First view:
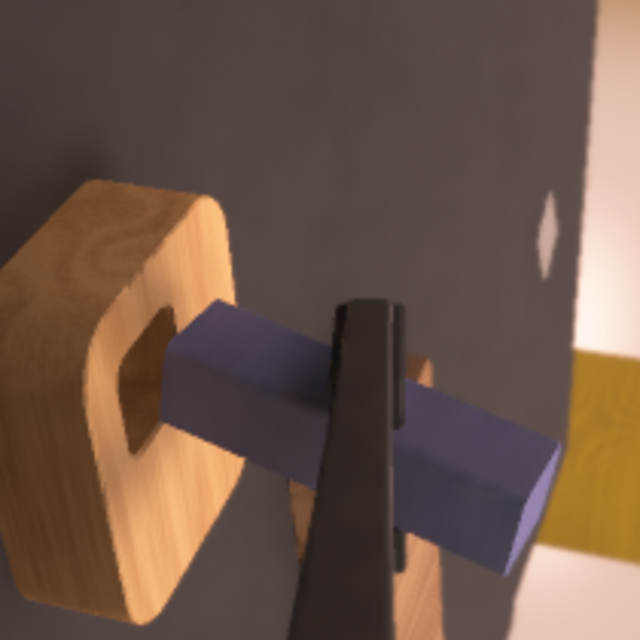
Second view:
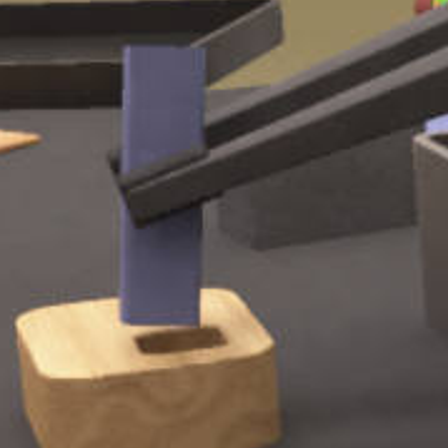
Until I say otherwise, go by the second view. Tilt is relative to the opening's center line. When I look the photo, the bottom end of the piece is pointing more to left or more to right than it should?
left
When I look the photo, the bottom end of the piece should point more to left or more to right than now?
right
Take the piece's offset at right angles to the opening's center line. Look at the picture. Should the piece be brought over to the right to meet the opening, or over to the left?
right
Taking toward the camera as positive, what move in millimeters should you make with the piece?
-2 mm
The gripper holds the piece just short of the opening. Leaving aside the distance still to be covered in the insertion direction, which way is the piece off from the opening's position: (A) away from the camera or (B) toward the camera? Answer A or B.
B
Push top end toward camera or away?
toward
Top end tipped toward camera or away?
away
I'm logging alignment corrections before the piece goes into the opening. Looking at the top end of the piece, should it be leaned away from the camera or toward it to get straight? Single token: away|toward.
toward
